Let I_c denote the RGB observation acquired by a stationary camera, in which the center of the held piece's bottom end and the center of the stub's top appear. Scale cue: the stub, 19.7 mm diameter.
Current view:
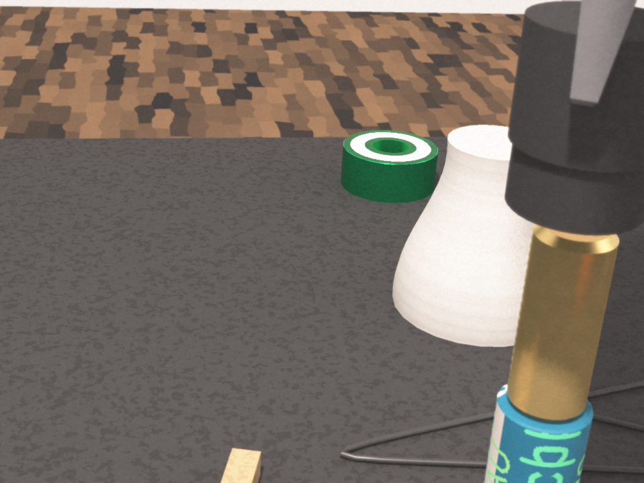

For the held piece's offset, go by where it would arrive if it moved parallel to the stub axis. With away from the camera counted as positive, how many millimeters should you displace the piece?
16.5 mm

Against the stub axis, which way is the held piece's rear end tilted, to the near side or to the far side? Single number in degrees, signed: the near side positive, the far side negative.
0

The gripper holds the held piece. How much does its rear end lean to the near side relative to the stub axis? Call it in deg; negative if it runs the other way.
0

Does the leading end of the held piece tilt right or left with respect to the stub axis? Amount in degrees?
0°
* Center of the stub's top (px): (577, 226)
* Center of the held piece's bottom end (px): (573, 205)
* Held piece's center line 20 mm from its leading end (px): (589, 116)
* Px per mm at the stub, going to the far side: 1.8
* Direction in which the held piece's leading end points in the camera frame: [-0.05, 0.90, 0.44]
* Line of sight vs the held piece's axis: 67°
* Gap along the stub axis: 11.9 mm
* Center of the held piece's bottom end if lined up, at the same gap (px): (585, 179)
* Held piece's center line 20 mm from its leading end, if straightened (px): (589, 116)
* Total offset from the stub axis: 16.6 mm
